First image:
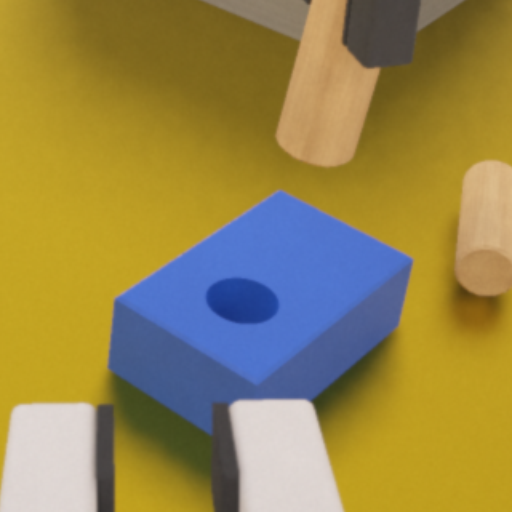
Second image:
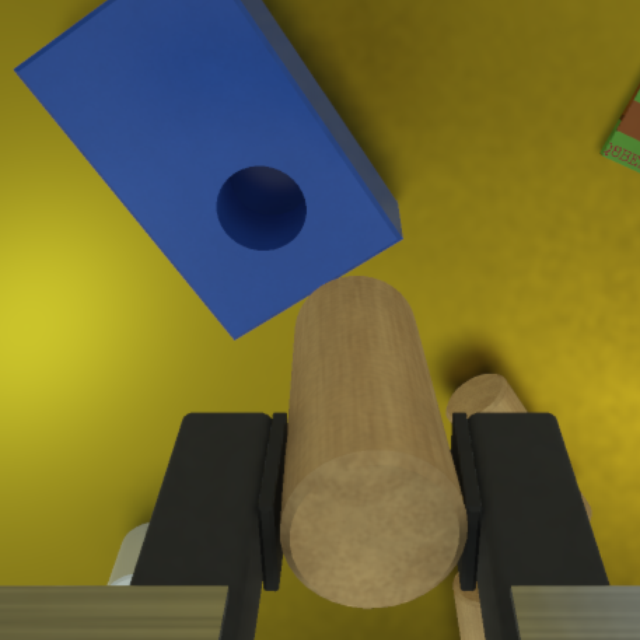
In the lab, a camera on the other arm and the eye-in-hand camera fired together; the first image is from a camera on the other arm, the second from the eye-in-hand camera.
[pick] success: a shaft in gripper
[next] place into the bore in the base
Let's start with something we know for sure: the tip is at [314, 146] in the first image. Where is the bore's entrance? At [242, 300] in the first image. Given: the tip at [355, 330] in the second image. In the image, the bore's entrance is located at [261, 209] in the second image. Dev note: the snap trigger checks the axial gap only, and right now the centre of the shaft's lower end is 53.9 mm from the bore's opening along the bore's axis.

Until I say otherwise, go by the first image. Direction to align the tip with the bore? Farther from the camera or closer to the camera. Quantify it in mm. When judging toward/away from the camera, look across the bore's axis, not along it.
Farther, 15.1 mm
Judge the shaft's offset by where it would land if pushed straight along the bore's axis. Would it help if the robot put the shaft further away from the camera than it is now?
Yes
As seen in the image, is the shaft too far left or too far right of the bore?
Too far right
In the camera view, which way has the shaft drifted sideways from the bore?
To the right
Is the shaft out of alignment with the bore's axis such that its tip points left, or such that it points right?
Left
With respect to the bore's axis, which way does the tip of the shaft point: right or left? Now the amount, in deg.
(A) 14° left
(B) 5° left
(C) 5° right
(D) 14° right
B
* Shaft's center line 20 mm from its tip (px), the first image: [338, 63]
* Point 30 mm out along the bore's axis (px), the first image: [258, 194]
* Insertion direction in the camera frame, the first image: [-0.08, 0.86, 0.50]
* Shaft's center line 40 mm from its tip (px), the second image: [371, 502]
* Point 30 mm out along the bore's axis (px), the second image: [243, 272]
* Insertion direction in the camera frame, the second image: [-0.02, -0.42, 0.91]
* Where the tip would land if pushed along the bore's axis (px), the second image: [354, 198]
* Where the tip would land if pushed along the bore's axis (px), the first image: [278, 348]
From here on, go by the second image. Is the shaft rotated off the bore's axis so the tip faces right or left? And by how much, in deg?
Left, 1°
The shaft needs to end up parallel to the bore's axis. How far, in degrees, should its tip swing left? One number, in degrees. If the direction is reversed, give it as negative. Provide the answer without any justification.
-1
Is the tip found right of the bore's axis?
Yes
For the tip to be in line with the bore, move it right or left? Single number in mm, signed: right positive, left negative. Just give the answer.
-17.4
